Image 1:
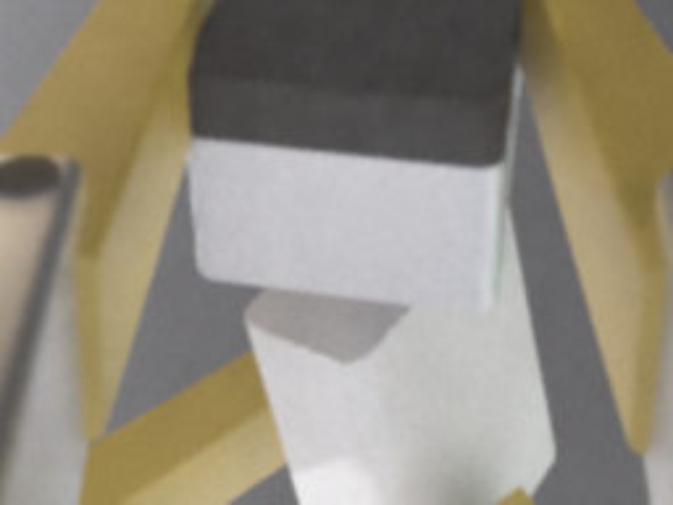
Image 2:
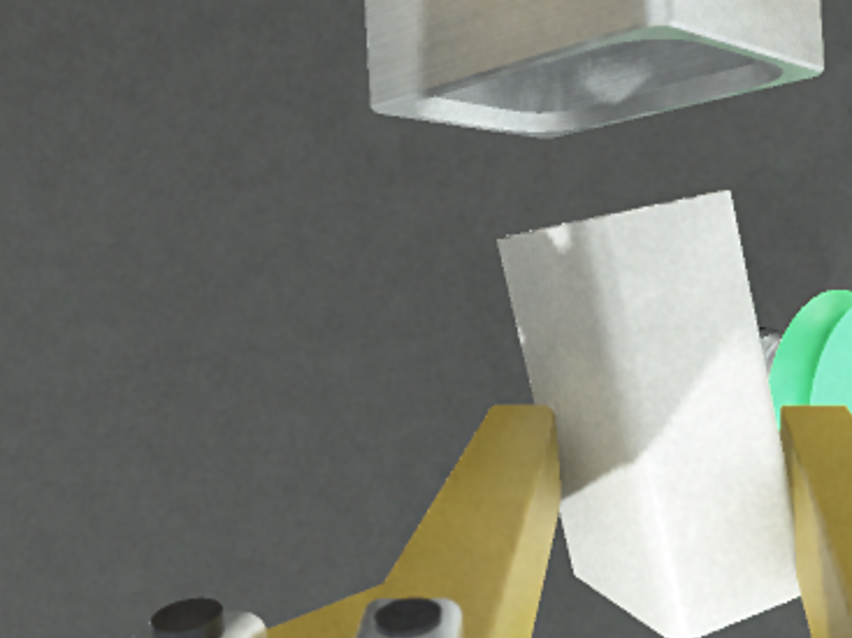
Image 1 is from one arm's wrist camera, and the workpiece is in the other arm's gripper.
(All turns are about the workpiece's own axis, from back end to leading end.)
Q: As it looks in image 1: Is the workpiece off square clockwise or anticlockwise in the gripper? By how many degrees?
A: anticlockwise, 25 degrees

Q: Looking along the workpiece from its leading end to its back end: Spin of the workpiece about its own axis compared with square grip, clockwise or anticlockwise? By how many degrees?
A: anticlockwise, 25 degrees
